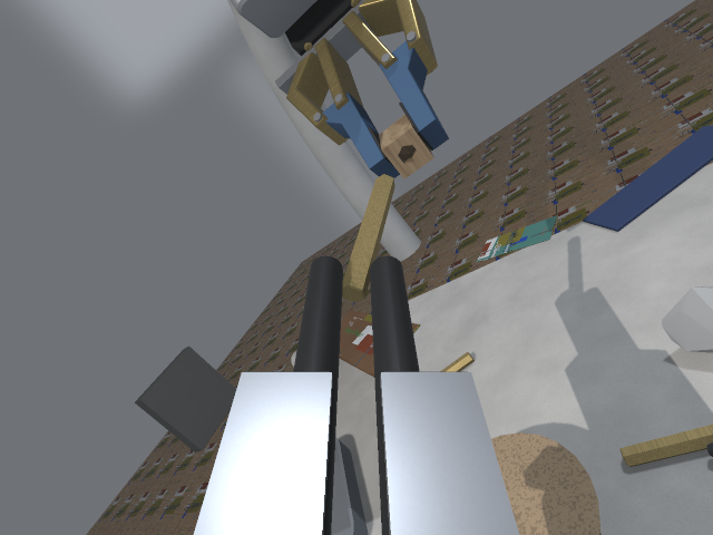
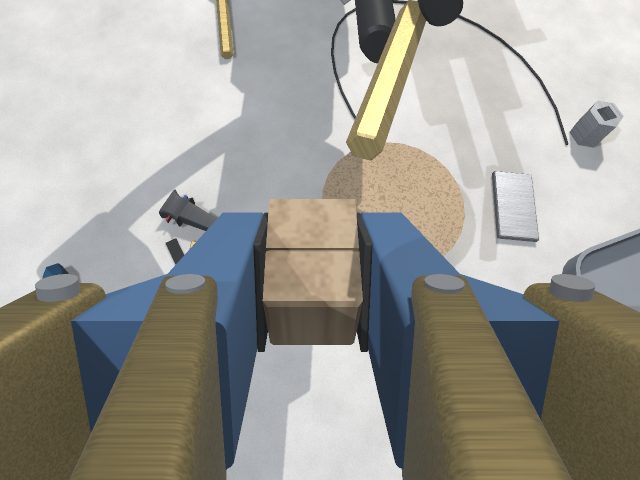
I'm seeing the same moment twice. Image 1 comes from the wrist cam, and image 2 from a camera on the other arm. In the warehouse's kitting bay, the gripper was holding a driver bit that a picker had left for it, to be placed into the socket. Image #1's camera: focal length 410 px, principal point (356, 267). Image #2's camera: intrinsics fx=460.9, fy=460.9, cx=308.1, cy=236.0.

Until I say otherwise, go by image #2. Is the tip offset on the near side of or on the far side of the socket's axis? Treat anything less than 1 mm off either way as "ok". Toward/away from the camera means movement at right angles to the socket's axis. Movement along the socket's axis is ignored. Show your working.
Image #2: tip at (363, 148), socket at (311, 226)
Image #1: tip at (385, 181), socket at (408, 154)
Let g be the gap along the axis, d the offset away from image #2's camera, and s the offset to the right in image #2
s ≈ 12.7 mm
In image #2 it looks 18.7 mm out along the axis: 0.8 g - 0.59 d + 0.05 s = 18.7
In image #1 it looks 7.8 mm out along the axis: 0.37 g + 0.91 d + 0.19 s = 7.8
Solving: g = 20.7 mm, d = -2.5 mm
=> Near side

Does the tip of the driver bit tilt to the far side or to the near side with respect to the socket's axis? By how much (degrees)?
2° to the near side

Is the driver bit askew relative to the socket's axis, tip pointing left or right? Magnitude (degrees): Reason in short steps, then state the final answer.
Tip at (363, 148)
50 mm back along its center line: (404, 38)
If it were straight, that would be at (352, 31)
The difference has a component of 51.8 px right
At about 3.35 px/mm, that's 51.8 / 3.35 = 15.5 mm
Its rear end leans asin(15.5 / 50) = 18° that way, so its tip points left
=> 18° left
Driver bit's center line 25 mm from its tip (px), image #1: (375, 218)
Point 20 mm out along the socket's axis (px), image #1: (413, 170)
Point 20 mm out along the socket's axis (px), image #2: (311, 161)
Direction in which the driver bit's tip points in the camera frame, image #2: [-0.31, 0.77, -0.56]
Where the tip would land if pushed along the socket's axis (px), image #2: (370, 216)
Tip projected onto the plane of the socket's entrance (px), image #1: (382, 164)

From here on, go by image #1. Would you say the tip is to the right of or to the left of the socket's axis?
Left

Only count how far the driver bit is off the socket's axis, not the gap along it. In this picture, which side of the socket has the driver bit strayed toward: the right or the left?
It has strayed toward the left.

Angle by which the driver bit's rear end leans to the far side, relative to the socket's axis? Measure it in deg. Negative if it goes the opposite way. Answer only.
8

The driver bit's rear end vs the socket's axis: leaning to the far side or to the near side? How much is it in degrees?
8° to the far side
